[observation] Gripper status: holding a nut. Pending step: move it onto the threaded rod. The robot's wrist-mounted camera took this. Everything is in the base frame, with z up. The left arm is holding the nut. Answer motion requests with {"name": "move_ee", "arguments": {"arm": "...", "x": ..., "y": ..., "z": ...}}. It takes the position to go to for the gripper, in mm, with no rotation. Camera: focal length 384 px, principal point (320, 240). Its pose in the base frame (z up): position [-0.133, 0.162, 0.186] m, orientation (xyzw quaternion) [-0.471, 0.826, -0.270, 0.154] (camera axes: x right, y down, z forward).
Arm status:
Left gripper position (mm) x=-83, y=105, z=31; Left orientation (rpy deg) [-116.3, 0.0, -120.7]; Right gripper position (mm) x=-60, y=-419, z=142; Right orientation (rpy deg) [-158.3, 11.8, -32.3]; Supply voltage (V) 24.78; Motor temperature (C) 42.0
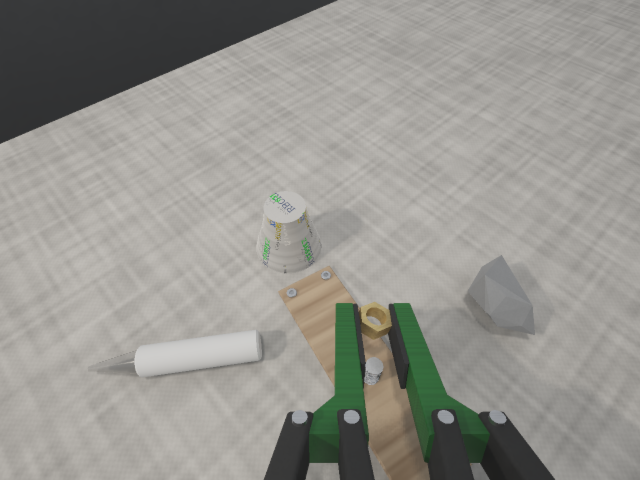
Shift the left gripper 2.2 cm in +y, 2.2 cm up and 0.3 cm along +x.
{"name": "move_ee", "arguments": {"arm": "left", "x": -80, "y": 127, "z": 53}}
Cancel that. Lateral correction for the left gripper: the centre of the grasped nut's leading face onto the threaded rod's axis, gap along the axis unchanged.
{"name": "move_ee", "arguments": {"arm": "left", "x": -95, "y": 110, "z": 31}}
